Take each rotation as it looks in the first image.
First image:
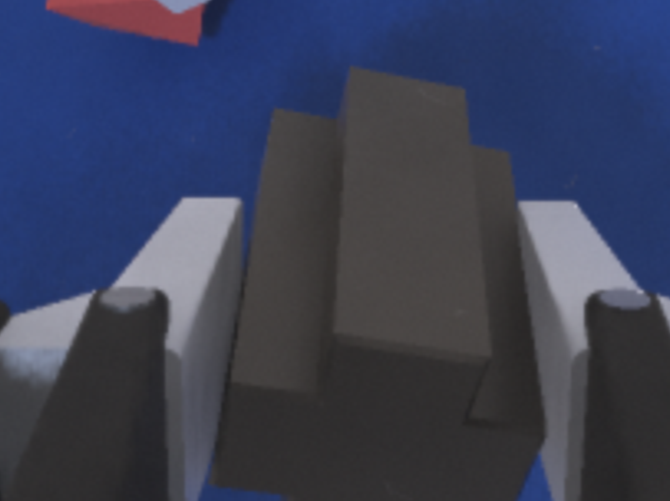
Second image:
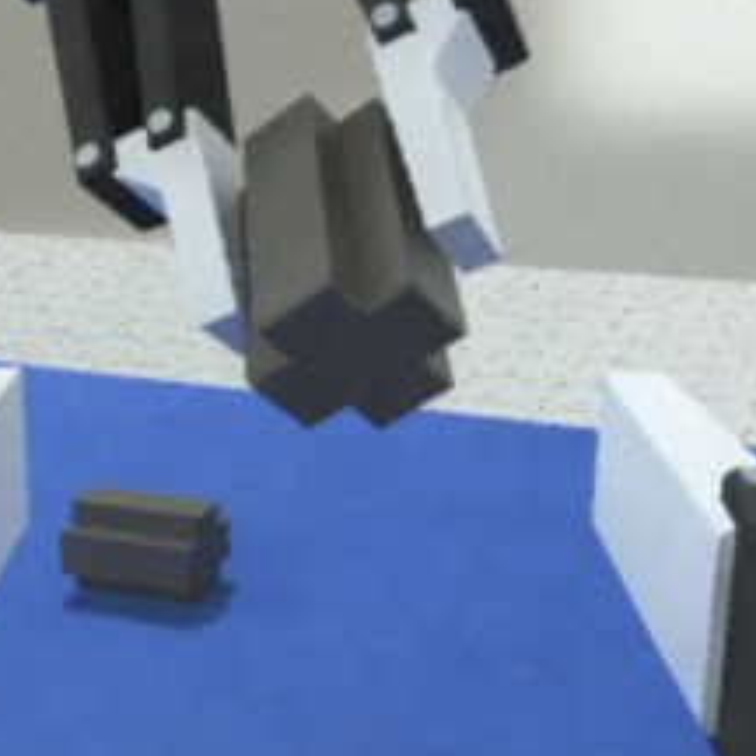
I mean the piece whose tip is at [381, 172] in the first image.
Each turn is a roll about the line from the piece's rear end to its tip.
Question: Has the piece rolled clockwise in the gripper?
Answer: yes
